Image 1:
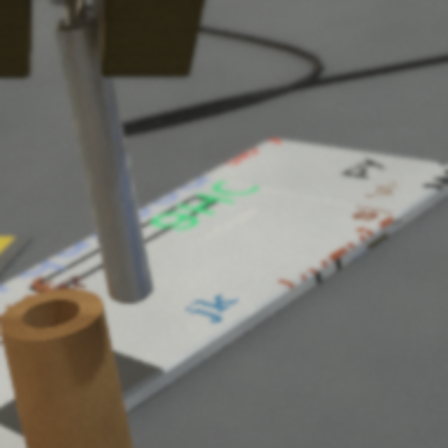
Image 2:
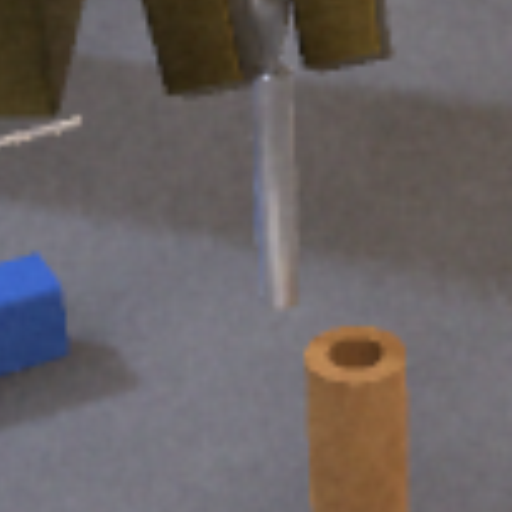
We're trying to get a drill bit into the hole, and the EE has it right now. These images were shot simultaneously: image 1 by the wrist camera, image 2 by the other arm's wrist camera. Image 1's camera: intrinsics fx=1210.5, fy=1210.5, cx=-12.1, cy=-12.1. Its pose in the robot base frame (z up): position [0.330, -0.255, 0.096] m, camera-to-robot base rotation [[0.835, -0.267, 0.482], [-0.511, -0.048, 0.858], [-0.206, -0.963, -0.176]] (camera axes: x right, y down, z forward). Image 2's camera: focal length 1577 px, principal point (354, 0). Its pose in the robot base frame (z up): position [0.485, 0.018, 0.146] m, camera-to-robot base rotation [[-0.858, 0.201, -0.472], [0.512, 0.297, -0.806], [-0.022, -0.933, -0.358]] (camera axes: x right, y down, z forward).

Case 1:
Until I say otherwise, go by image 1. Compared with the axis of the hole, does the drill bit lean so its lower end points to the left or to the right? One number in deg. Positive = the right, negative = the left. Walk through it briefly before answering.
Lower end at (132, 295)
30 mm back along its center line: (83, 51)
If it were straight, that would be at (82, 50)
The difference has a component of 0.2 px to the right
At about 8.94 px/mm, that's 0.2 / 8.94 = 0.0 mm
Its top leans asin(0.0 / 30) = 0° that way
=> 0
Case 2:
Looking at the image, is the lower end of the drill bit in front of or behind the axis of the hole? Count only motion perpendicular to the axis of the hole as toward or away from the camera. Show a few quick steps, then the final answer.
Image 1: lower end at (132, 295), hole at (50, 313)
Image 2: lower end at (280, 302), hole at (355, 353)
Let g be the gap along the axis, d the offset away from image 1's camera, and s the offset to the right in image 1
s ≈ 10.0 mm
In image 1 it looks 0.1 mm out along the axis: 0.9 g + 0.43 d - 0.02 s = 0.1
In image 2 it looks 6.9 mm out along the axis: 0.83 g - 0.56 d + 0.01 s = 6.9
Solving: g = 3.6 mm, d = -6.8 mm
=> In front
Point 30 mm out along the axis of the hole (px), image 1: (1, 82)
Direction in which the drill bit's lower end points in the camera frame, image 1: [0.20, 0.96, 0.20]
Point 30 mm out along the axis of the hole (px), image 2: (350, 147)
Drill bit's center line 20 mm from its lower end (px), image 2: (274, 167)
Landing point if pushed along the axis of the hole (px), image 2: (281, 325)
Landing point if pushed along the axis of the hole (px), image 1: (137, 323)
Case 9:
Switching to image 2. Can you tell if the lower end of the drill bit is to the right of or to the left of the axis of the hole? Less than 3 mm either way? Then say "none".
Left
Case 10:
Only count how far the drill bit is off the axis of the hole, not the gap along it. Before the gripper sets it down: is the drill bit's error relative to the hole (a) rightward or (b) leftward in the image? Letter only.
b
